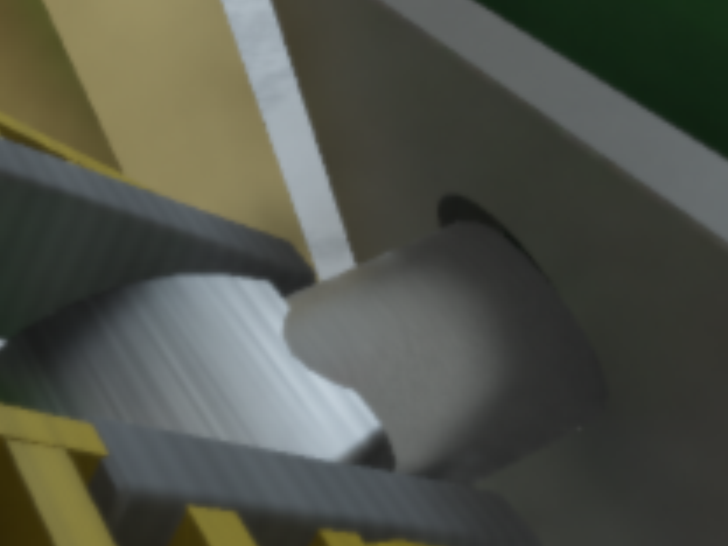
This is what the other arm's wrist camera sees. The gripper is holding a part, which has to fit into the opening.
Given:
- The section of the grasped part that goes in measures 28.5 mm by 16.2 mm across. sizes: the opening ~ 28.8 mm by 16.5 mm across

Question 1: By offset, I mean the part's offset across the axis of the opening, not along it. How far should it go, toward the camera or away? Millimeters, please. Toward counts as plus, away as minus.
-3 mm

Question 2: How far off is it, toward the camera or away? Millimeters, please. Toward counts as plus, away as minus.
+3 mm

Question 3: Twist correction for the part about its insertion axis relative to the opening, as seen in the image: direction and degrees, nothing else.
counterclockwise 4°

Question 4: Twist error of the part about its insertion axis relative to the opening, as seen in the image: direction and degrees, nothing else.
clockwise 4°

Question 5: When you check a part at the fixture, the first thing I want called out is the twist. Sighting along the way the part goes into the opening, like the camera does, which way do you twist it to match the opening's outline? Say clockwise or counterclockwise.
counterclockwise

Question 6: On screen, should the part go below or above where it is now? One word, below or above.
above

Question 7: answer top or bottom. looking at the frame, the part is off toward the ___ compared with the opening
bottom

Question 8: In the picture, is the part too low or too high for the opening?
It's too low in the picture.
